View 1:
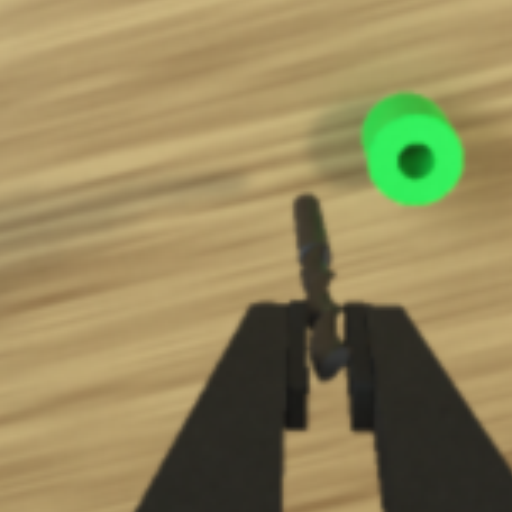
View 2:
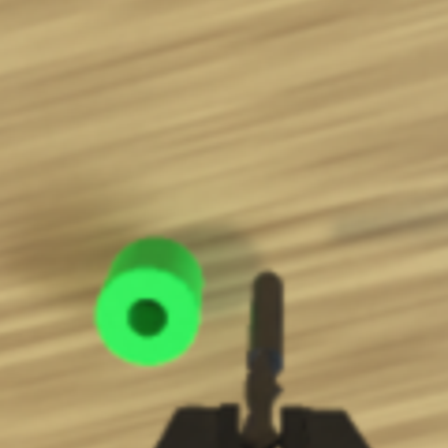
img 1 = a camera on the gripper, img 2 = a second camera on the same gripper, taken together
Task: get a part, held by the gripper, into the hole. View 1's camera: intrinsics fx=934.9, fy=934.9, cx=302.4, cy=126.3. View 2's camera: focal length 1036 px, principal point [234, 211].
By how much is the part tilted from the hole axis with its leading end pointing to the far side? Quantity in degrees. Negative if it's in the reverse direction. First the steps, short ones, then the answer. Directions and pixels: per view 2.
If it were straight, the part would be seen about 18° from end-on
It's seen about 22° from end-on
Its back end leans 22 - 18 = 4° to the far side, so its leading end points to the near side
Final answer: -4
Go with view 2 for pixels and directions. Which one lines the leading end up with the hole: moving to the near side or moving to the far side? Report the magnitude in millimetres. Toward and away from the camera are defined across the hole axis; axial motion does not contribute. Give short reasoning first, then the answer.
View 2: leading end at [267, 284], hole at [147, 317]
View 1: leading end at [306, 206], hole at [416, 161]
Let g be the gap along the axis, d the offset away from view 2's camera, and s the offset to the right in view 2
s ≈ 18.9 mm
In view 2 it looks -9.4 mm out along the axis: 0.35 g + 0.92 d - 0.15 s = -9.4
In view 1 it looks 0.1 mm out along the axis: 0.3 g - 0.84 d - 0.45 s = 0.1
Solving: g = 4.2 mm, d = -8.7 mm
Final answer: far side, 8.7 mm
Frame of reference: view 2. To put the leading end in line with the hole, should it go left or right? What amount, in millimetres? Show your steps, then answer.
Leading end at [267, 284], hole at [147, 317]
Gap along the axis ≈ 3.9 mm
Pushed straight in, it lands at [267, 276]
Its miss has a component of 116.2 px right
Scale that way ≈ 6.16 px/mm
Offset = 116.2 / 6.16 = 18.9 mm
Final answer: left, 18.9 mm
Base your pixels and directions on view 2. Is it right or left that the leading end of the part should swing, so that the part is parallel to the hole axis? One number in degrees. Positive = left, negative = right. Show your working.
Leading end at [267, 284]
30 mm back along its center line: [264, 369]
If it were straight, that would be at [274, 357]
The difference has a component of 8.7 px left
At about 7.68 px/mm, that's 8.7 / 7.68 = 1.1 mm
Its back end leans asin(1.1 / 30) = 2° that way, so its leading end points right
Final answer: 2
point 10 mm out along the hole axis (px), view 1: [423, 178]
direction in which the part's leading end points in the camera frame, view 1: [-0.04, -0.19, 0.98]
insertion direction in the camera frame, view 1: [0.00, -0.25, 0.97]
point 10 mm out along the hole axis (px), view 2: [141, 340]
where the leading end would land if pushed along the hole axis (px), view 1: [306, 198]
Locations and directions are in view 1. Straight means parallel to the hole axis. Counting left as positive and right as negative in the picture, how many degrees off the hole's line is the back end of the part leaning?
-3°
